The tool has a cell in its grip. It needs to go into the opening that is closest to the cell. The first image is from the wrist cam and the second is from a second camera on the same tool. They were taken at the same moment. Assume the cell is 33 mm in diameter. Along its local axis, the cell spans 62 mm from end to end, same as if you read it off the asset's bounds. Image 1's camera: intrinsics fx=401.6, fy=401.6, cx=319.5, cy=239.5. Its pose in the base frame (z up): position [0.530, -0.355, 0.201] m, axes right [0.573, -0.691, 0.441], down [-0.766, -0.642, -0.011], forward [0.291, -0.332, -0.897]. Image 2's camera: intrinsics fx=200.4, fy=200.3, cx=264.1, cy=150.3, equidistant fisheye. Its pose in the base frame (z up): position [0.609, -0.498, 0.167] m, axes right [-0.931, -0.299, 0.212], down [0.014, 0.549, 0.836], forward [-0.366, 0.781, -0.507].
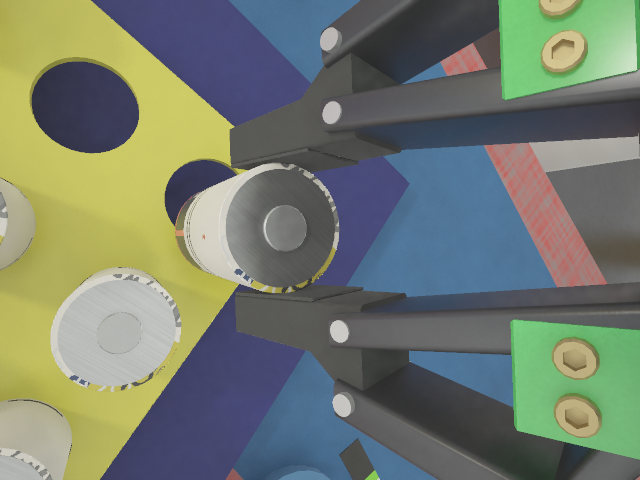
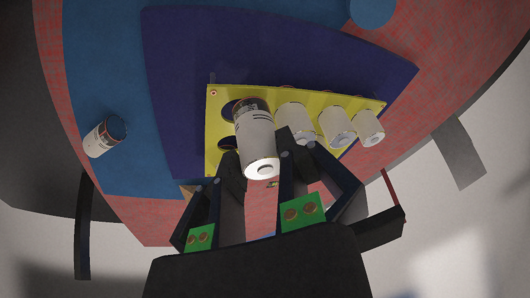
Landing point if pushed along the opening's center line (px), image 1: [216, 231]
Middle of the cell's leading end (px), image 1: [219, 231]
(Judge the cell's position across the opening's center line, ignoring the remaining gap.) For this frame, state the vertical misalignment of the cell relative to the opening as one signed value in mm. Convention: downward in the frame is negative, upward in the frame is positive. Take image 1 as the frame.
-12 mm
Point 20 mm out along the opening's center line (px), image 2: [241, 128]
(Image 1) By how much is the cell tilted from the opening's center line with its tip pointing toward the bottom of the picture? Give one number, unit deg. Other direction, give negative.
-1
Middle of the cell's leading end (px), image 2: [250, 110]
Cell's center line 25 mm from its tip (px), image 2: [255, 131]
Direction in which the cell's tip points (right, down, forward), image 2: [-0.21, -0.81, 0.55]
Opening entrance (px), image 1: [209, 200]
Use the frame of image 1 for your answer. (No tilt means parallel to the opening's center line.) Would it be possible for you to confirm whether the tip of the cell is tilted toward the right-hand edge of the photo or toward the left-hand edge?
It is tilted toward the left-hand edge.
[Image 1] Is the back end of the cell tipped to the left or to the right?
right
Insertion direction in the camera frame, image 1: [-0.44, 0.01, 0.90]
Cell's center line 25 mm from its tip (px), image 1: [239, 230]
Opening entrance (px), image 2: [238, 112]
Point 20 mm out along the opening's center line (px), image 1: [220, 195]
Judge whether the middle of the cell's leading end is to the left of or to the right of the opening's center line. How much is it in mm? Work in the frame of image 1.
Right, 3 mm
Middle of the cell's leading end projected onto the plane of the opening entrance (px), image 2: [249, 104]
